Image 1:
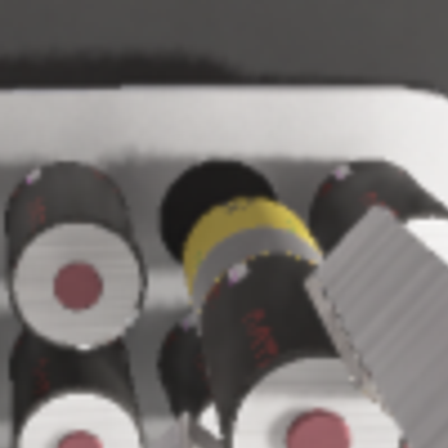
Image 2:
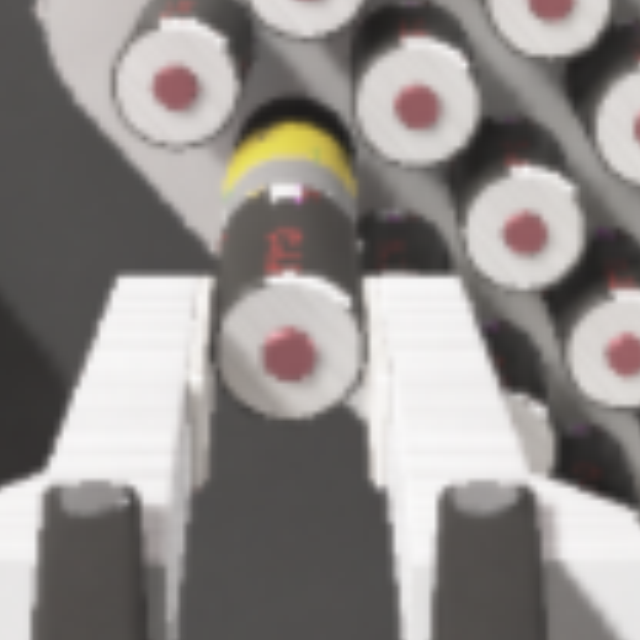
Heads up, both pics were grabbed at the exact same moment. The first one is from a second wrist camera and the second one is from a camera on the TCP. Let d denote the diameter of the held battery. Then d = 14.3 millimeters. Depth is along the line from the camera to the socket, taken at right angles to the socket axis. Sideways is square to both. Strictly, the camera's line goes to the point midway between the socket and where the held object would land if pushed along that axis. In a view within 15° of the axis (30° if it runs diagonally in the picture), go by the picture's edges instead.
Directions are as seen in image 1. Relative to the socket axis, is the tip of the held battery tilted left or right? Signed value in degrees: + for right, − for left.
3

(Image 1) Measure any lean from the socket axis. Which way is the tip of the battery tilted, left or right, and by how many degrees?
Right, 3 degrees

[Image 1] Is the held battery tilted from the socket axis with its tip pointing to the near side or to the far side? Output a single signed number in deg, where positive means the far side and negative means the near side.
2

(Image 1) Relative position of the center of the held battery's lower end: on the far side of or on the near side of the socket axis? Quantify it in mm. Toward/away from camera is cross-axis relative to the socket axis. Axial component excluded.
Far side, 0.8 mm

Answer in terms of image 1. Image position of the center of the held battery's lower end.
x=248, y=261

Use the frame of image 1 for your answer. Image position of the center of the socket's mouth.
x=219, y=219

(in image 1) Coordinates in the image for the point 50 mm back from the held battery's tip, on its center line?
x=317, y=437

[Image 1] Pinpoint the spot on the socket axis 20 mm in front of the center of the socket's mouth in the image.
x=246, y=264

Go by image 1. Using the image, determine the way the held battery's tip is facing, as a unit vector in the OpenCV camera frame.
[0.00, -0.36, 0.93]

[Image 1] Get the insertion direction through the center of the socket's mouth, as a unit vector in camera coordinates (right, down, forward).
[-0.06, -0.36, 0.93]

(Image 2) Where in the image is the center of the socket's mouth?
x=294, y=155

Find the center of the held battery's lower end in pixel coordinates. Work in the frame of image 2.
x=289, y=184

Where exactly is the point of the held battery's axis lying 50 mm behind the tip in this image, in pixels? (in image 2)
x=289, y=351

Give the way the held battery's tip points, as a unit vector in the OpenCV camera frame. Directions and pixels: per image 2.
[0.00, -0.35, 0.94]

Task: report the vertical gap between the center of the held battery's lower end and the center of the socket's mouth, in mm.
17.1 mm

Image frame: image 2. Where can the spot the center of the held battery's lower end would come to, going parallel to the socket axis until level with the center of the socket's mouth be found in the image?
x=293, y=148

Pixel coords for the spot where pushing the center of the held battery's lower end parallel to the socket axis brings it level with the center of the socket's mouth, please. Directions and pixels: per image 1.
x=225, y=223
